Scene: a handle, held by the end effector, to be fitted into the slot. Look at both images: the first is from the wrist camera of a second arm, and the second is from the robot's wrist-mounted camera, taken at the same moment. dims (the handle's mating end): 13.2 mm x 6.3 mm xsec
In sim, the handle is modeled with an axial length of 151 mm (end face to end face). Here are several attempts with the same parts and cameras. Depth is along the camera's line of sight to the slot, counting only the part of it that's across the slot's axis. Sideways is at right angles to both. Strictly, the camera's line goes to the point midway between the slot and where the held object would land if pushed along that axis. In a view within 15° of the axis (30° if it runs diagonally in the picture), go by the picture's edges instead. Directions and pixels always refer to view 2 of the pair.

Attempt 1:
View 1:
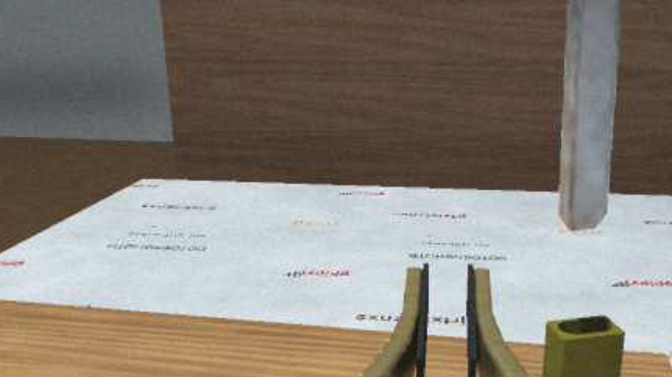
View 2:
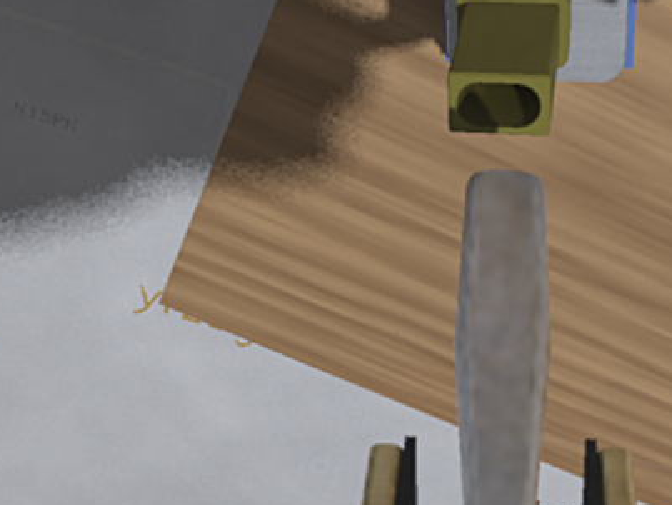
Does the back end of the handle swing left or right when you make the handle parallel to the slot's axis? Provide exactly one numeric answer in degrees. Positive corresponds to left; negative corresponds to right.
3
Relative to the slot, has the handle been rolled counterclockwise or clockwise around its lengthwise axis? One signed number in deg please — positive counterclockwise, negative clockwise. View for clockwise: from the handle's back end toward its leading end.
-3
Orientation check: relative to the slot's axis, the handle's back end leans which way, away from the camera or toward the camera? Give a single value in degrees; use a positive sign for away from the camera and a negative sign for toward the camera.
-5
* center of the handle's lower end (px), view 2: [505, 180]

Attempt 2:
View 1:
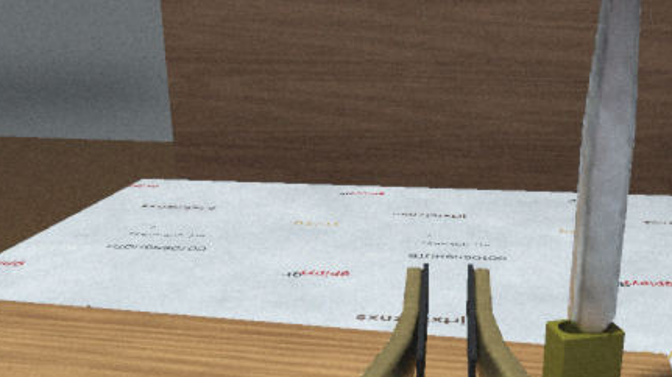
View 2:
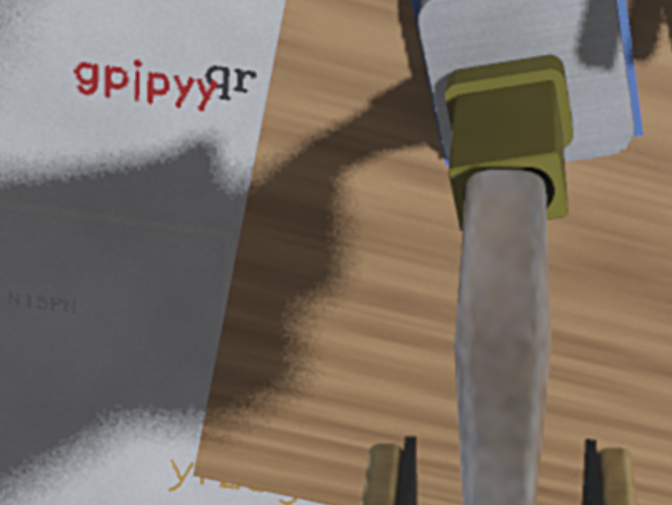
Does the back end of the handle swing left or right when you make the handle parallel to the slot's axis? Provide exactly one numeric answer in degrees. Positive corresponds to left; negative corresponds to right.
0
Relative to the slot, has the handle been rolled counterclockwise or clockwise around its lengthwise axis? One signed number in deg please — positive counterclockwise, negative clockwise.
-10
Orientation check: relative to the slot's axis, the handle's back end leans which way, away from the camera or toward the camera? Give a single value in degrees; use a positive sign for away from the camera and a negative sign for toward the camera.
0
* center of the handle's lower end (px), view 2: [505, 180]

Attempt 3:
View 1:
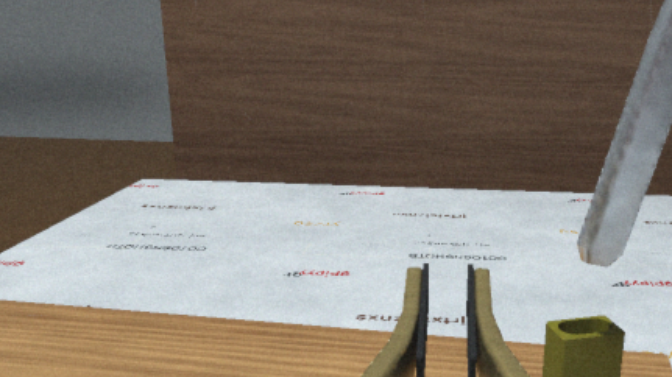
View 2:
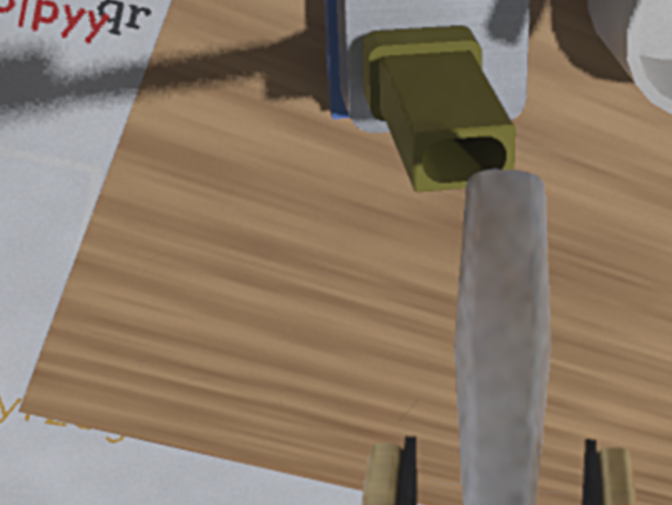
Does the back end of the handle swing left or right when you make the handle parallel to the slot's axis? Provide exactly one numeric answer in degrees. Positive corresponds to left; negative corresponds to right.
-11
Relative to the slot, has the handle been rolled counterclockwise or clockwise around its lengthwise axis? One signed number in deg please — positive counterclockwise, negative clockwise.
0
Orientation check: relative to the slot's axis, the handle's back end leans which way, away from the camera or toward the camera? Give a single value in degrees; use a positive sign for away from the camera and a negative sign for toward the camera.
-9
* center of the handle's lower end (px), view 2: [505, 180]

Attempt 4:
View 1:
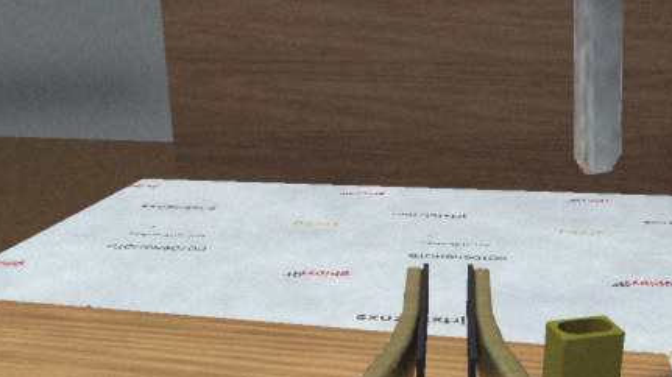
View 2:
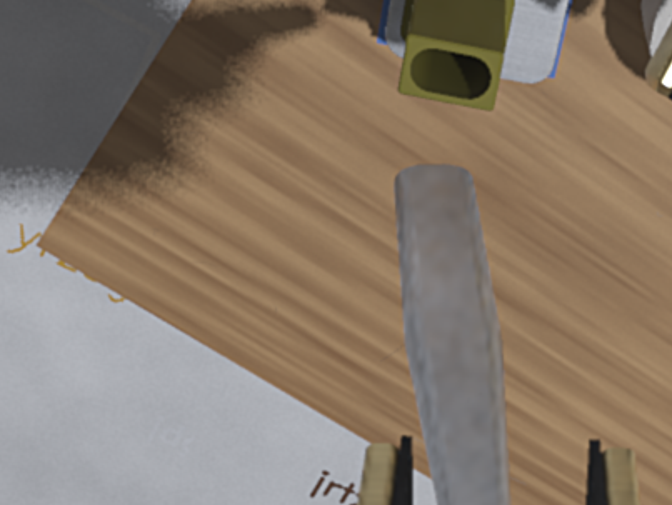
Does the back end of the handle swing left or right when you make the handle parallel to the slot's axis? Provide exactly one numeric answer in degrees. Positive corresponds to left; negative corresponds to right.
6
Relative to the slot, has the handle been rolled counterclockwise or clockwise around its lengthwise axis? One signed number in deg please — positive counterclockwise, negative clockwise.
10
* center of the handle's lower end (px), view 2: [432, 174]

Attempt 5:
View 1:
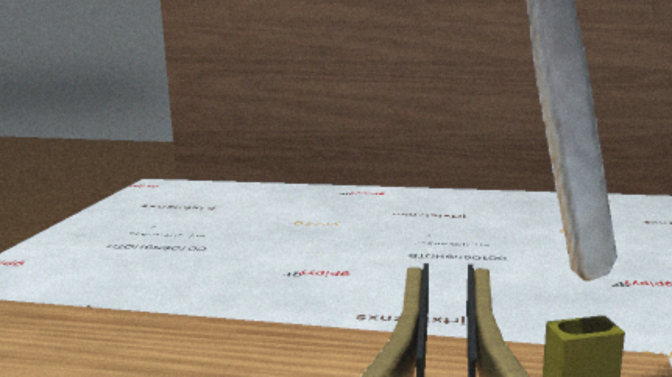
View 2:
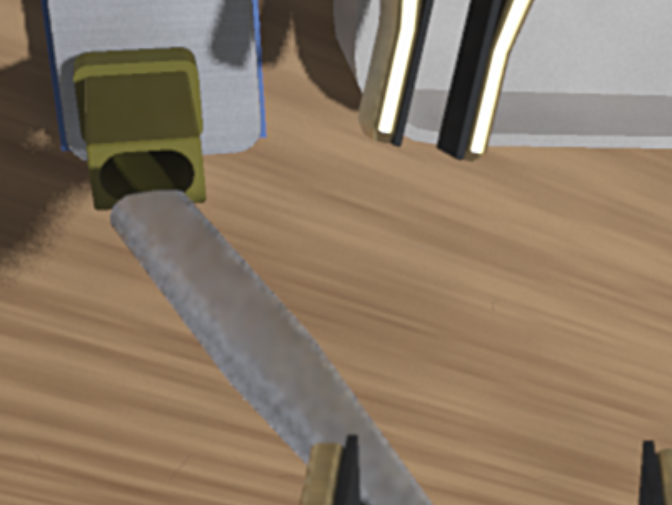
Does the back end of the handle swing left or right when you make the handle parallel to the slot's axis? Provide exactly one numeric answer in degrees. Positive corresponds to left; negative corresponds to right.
15
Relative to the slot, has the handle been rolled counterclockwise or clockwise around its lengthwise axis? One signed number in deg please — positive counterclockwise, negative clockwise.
0
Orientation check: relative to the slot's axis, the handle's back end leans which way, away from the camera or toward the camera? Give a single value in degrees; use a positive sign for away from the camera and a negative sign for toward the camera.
1
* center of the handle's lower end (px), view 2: [143, 203]
